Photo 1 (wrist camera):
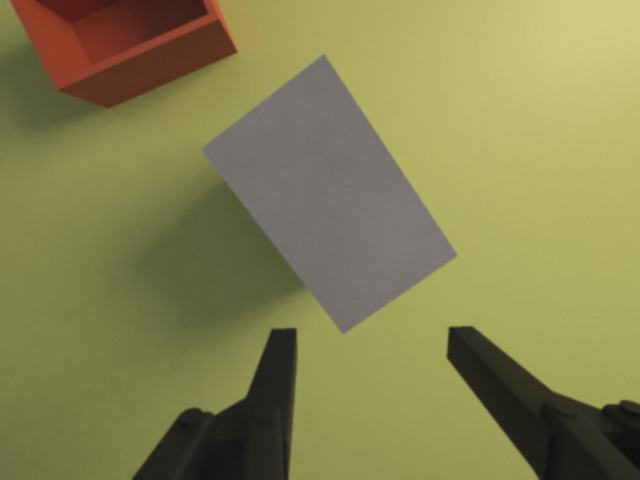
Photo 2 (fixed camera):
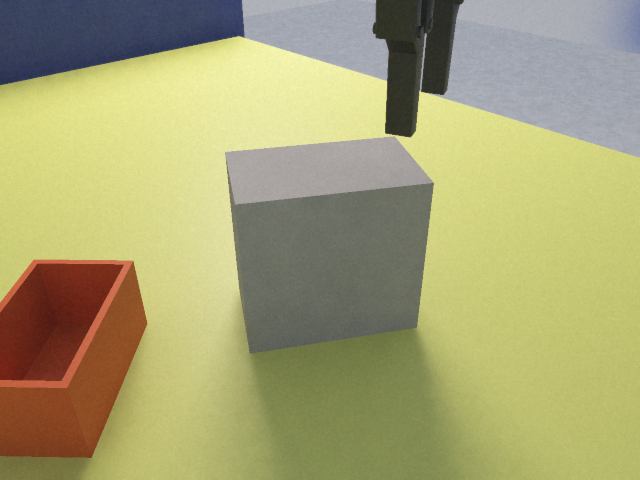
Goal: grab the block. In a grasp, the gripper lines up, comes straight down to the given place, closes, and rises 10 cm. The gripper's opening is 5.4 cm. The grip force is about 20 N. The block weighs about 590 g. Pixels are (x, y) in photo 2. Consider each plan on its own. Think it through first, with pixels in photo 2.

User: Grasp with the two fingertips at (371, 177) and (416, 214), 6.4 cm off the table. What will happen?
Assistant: Way in: a finger hits the block at (413, 161).
Answer: A finger hits the block on the way in.

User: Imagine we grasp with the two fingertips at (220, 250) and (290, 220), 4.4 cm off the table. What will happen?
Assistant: Way in: clear.
The fingers overlap it by 5.6 cm from their tips.
They meet a corner or a slope.
That's too steep for friction to hold.
Answer: It slips out as the fingers close.
